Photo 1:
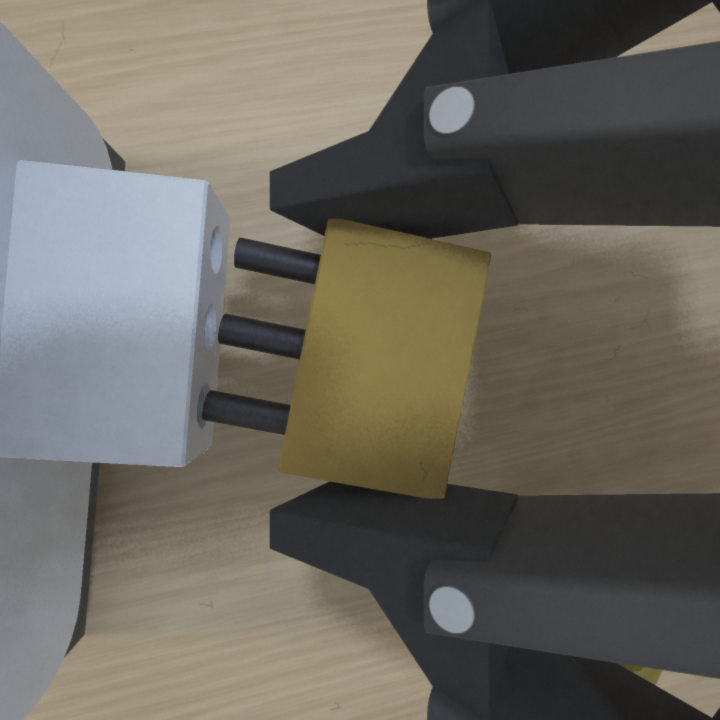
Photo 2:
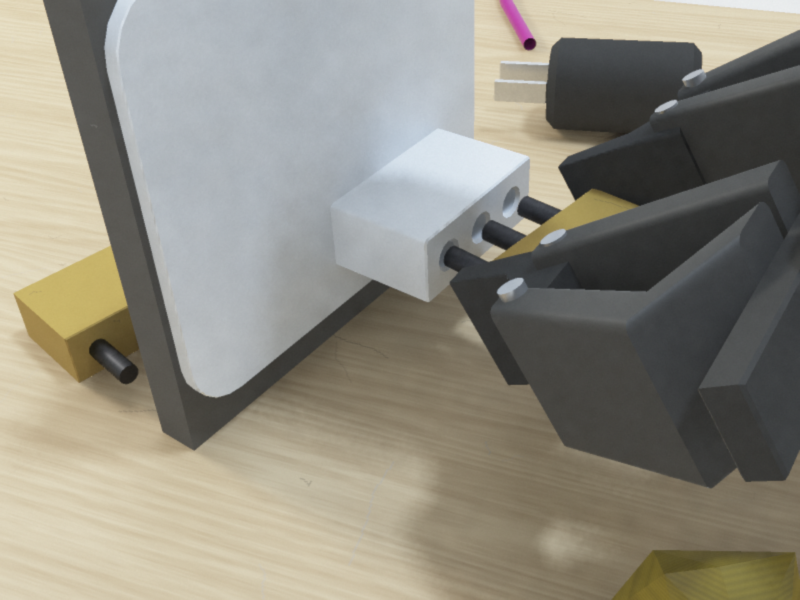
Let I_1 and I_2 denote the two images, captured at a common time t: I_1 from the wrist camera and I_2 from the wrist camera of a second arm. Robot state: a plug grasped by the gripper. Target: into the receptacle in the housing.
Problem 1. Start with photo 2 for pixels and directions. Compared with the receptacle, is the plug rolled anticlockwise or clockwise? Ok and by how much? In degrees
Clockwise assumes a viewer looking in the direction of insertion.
1 deg anticlockwise
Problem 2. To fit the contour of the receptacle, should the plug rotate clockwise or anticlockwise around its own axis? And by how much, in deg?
1 deg clockwise
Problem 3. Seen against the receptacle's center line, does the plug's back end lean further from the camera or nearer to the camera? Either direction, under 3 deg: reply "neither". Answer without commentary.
nearer
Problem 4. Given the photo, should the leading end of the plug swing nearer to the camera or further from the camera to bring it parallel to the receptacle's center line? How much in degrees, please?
6 deg nearer
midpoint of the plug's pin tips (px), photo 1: [222, 328]
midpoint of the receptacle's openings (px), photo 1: [210, 327]
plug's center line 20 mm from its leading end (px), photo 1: [349, 353]
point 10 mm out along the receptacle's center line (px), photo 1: [275, 332]
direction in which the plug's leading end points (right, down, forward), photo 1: [-0.98, -0.19, -0.08]
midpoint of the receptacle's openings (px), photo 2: [481, 227]
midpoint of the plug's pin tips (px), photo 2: [488, 230]
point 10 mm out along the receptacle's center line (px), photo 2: [521, 242]
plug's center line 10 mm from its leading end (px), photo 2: [526, 247]
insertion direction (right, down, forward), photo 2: [-0.79, -0.35, 0.50]
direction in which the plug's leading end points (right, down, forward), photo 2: [-0.72, -0.40, 0.57]
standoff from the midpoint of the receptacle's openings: 1.9 mm
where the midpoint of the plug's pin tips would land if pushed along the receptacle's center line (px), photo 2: [481, 227]
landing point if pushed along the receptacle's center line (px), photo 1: [210, 327]
